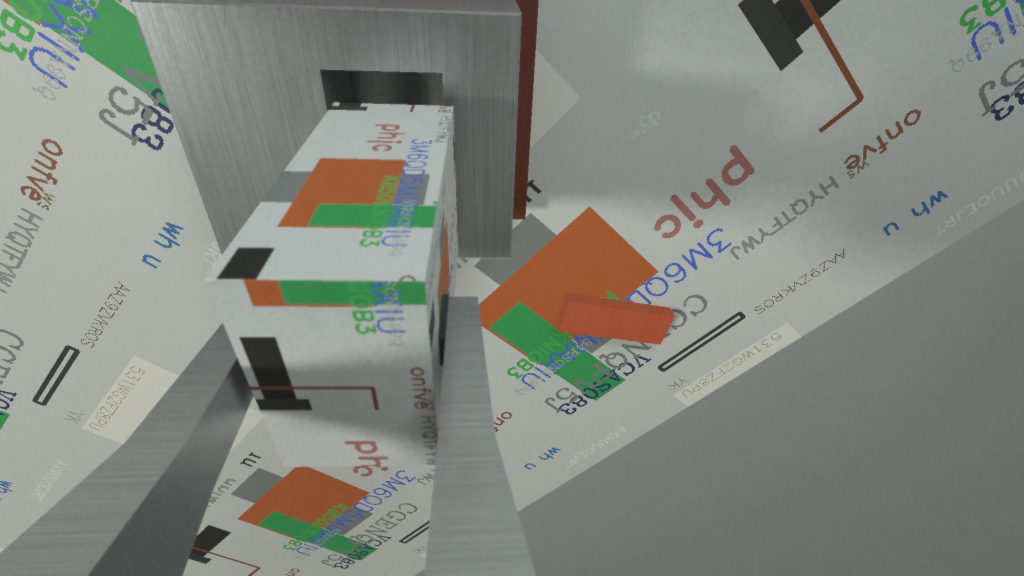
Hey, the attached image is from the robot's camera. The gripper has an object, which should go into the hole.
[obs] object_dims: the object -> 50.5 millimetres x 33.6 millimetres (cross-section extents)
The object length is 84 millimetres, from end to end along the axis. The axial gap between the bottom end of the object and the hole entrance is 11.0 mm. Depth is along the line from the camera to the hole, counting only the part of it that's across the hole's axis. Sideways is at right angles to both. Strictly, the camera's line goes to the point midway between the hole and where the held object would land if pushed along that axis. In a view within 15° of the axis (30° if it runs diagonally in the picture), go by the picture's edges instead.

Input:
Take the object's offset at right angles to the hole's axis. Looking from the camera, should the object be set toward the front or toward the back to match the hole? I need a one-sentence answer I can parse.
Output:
It should be set toward the front.
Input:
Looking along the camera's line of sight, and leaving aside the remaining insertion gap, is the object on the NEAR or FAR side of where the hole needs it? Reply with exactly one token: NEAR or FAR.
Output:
FAR
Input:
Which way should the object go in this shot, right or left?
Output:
It should go left.
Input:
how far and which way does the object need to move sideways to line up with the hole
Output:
6.1 mm left
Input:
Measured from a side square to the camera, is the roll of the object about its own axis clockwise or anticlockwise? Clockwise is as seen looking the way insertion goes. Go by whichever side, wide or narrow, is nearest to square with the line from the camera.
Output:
anticlockwise
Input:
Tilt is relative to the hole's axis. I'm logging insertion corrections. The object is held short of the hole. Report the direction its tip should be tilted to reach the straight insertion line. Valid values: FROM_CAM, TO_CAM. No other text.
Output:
FROM_CAM
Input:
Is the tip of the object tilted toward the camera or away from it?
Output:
toward
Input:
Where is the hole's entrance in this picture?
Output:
[390, 157]
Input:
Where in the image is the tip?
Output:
[402, 185]
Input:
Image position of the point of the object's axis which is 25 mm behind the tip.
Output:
[390, 226]
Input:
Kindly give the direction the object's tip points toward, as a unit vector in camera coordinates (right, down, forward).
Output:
[-0.04, -0.62, 0.78]
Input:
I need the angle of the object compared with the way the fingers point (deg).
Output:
3
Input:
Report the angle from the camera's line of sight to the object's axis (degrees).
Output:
28
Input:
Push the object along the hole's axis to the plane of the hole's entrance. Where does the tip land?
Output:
[406, 171]
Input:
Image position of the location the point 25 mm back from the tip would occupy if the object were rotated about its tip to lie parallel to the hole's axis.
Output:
[392, 223]
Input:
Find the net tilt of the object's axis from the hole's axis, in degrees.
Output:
2
